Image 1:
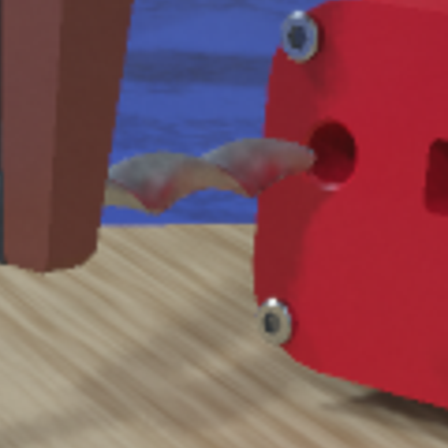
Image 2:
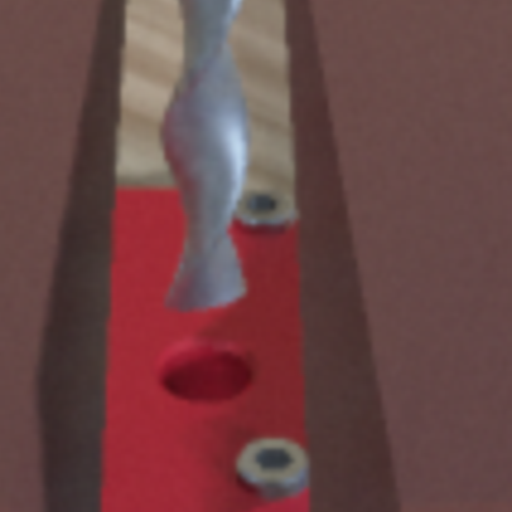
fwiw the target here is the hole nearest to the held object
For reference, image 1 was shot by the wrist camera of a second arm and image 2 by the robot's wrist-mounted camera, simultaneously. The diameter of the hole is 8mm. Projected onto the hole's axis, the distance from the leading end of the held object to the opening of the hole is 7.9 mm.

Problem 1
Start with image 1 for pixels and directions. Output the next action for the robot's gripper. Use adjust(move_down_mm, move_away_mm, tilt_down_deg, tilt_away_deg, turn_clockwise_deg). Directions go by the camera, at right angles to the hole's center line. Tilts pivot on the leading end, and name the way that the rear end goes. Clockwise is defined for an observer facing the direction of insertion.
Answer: adjust(-0.1, 0.0, 0, 0, 0)

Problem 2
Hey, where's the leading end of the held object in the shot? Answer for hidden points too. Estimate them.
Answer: (292, 161)

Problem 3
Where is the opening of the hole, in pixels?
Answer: (329, 154)

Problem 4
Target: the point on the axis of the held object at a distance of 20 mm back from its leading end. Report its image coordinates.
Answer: (191, 178)

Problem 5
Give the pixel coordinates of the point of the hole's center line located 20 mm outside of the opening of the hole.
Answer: (232, 170)

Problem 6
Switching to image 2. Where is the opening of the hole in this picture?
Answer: (205, 369)

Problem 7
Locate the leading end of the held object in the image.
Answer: (204, 296)

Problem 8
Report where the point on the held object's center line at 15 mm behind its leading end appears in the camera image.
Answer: (205, 150)

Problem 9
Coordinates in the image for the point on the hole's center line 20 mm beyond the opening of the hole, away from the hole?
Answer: (205, 180)

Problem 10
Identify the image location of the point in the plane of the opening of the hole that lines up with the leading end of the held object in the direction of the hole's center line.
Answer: (204, 368)

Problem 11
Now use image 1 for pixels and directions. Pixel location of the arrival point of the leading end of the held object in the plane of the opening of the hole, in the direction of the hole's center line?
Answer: (329, 155)

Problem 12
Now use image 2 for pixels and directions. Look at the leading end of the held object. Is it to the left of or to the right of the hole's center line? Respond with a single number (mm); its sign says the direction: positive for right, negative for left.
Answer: -0.1
